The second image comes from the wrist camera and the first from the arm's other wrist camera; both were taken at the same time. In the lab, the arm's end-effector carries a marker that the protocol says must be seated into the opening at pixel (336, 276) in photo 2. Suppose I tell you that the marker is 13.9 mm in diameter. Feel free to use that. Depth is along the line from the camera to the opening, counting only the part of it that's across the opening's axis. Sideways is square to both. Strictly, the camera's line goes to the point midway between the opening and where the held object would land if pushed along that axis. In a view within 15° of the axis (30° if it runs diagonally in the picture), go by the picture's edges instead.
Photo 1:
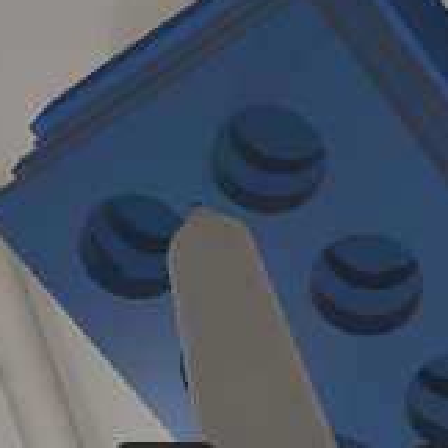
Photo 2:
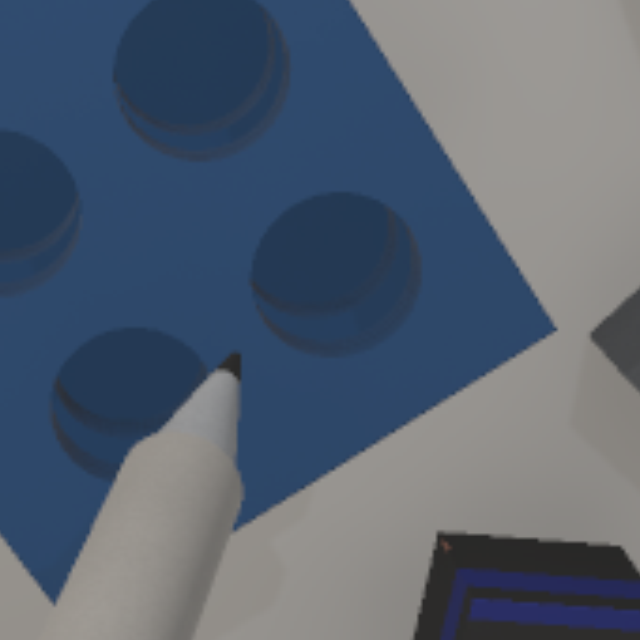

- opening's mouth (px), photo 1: [135, 247]
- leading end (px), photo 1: [197, 205]
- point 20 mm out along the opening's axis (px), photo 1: [106, 301]
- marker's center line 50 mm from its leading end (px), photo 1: [222, 292]
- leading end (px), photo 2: [235, 356]
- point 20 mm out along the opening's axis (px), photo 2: [361, 321]
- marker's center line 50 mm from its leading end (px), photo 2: [142, 578]
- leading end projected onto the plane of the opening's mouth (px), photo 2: [233, 349]
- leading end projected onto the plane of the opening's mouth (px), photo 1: [200, 199]
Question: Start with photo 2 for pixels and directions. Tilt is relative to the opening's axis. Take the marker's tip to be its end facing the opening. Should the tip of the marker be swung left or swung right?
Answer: It should be swung left.
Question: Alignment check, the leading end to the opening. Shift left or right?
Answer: right
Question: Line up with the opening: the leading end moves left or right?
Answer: right
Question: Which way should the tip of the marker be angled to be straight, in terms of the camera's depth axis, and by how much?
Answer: Away from the camera, 3.3°
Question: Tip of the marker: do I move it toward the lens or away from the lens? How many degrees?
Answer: Away from the lens, 3.3°
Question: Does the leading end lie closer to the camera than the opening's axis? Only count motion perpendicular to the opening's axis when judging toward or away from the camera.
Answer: no
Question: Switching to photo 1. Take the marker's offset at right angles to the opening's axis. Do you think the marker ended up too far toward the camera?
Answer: Yes
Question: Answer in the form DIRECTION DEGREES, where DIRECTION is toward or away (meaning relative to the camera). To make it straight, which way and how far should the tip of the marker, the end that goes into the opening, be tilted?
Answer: toward 16.5
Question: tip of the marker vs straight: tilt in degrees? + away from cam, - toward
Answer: +16.5°
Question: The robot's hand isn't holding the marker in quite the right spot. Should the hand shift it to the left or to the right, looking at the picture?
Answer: It should shift it to the left.
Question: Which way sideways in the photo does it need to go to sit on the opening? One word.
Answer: left
